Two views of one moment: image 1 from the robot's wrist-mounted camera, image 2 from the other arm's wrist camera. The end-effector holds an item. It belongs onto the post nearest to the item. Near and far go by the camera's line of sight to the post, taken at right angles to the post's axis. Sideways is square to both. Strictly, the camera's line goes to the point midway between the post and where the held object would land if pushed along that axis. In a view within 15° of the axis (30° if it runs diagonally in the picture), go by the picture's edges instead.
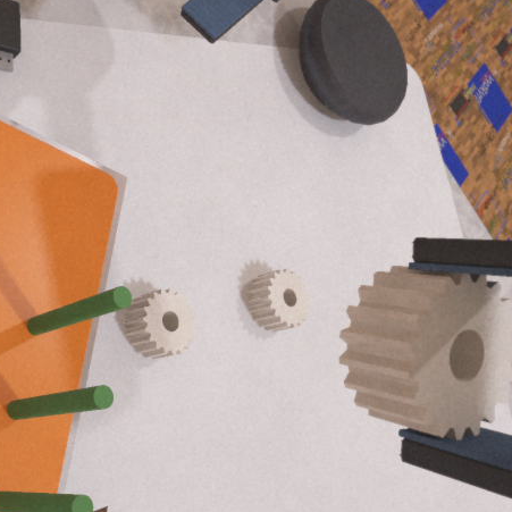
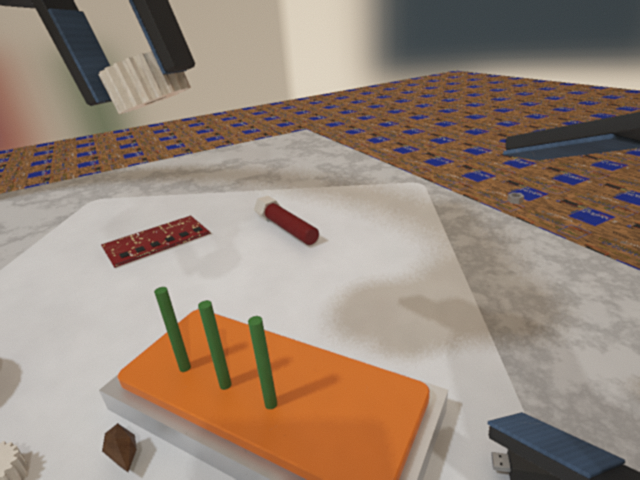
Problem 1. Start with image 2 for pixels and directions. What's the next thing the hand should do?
Tilt the item's rear end 12° right and 12° closer to the camera, pivoting on its leading end. Shift the item 1.2 mm left and 1.6 mm farther from the camera. Then push it straight on.

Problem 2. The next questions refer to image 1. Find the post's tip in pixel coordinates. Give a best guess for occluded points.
[103, 396]

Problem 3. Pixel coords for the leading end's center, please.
[395, 342]

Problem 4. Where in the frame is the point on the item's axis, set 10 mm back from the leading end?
[448, 352]

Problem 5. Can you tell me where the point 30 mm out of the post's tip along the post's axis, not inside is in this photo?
[175, 386]

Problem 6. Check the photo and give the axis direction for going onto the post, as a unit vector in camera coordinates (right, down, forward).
[-0.52, 0.23, 0.82]

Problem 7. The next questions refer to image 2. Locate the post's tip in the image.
[204, 304]

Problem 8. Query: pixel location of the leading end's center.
[155, 100]

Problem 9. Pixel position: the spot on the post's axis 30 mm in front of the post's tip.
[189, 246]

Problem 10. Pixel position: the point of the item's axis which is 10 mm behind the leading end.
[141, 71]

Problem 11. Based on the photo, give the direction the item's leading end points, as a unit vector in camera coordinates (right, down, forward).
[0.34, 0.87, 0.35]

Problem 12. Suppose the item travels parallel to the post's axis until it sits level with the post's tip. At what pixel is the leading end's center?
[207, 305]

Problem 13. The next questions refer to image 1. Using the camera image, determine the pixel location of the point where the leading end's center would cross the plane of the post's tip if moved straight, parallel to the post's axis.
[105, 389]

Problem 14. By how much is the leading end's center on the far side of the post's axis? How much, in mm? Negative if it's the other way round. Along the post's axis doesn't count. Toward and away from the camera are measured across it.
0.9
